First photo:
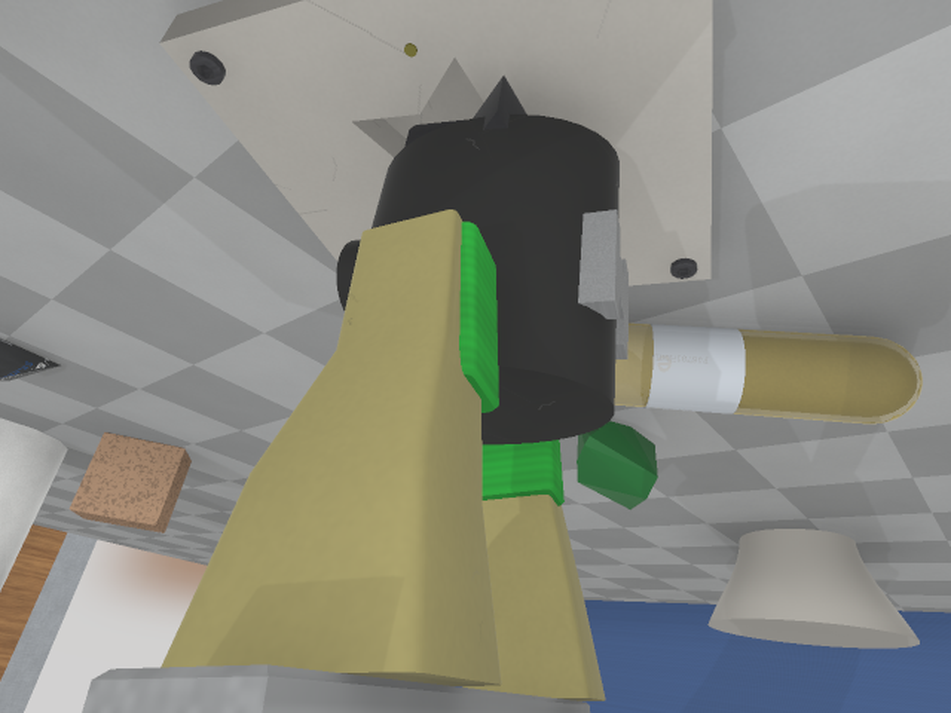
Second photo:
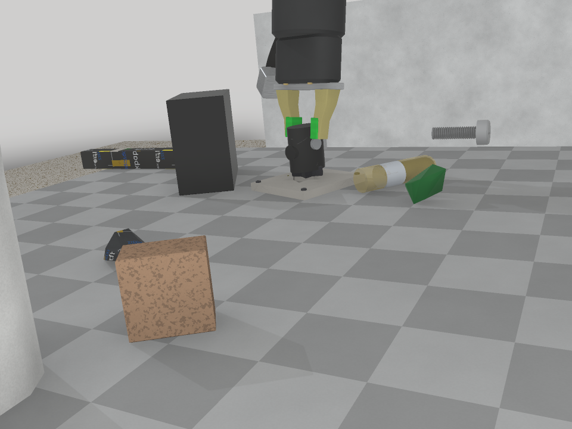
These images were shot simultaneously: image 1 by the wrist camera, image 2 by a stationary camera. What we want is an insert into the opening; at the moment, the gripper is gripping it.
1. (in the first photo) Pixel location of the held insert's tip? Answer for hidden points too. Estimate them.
(501, 154)
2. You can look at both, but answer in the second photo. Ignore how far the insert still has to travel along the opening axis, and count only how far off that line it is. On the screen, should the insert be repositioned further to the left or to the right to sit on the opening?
It should be repositioned further to the left.
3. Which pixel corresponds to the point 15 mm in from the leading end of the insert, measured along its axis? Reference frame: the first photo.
(491, 218)
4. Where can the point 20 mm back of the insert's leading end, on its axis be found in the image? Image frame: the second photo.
(306, 155)
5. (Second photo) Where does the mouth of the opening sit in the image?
(302, 178)
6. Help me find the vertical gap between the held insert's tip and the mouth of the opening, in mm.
1.3
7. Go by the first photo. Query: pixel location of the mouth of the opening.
(459, 157)
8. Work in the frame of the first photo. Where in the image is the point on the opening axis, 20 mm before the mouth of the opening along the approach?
(442, 242)
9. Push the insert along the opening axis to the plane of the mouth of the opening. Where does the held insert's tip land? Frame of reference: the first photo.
(502, 149)
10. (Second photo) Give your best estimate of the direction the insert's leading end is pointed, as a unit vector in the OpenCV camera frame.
[0.08, 0.96, 0.27]
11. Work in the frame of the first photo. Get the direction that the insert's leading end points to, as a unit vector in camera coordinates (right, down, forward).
[0.13, -0.87, 0.48]
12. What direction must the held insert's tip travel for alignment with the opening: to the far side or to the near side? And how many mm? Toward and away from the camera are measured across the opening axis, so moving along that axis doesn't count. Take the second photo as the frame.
5.9 mm to the near side
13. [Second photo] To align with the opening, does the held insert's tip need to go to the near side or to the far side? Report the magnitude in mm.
5.9 mm to the near side
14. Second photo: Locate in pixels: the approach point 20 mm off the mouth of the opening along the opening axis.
(301, 158)
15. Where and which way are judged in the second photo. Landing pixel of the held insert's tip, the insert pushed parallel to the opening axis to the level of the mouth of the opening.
(308, 176)
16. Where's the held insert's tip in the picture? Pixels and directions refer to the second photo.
(308, 175)
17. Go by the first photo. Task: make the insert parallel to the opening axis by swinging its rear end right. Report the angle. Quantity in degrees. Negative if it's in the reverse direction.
0
